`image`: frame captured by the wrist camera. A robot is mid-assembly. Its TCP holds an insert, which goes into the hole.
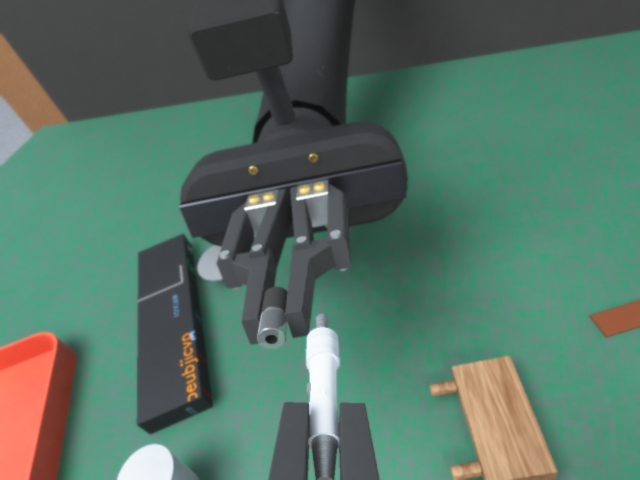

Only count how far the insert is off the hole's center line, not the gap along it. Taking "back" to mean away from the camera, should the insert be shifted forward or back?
back

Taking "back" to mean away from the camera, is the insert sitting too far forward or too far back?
too far forward

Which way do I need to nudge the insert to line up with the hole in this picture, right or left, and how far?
Left, 16.2 mm

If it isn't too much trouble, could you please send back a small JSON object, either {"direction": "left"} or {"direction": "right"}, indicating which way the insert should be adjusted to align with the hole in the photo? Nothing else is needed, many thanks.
{"direction": "left"}
